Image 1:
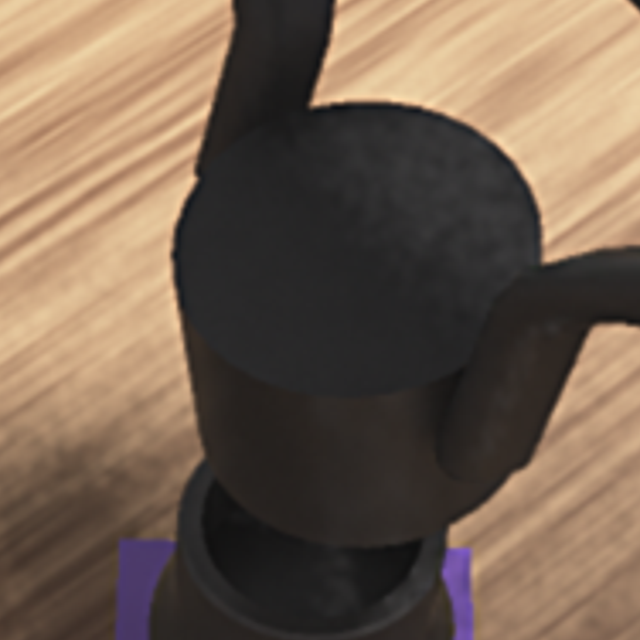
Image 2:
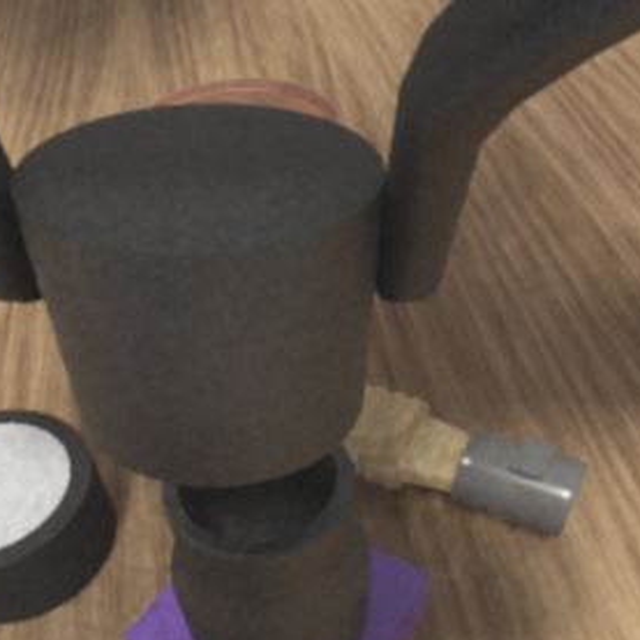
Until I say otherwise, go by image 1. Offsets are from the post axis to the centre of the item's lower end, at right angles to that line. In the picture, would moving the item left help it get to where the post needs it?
Yes
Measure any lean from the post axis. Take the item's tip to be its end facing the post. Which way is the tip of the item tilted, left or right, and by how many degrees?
Right, 7 degrees
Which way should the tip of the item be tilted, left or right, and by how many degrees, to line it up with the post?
Left, 7 degrees
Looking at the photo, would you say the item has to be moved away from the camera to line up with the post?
No
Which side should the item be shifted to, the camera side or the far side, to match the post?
The camera side, 1.1 mm.
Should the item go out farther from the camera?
No
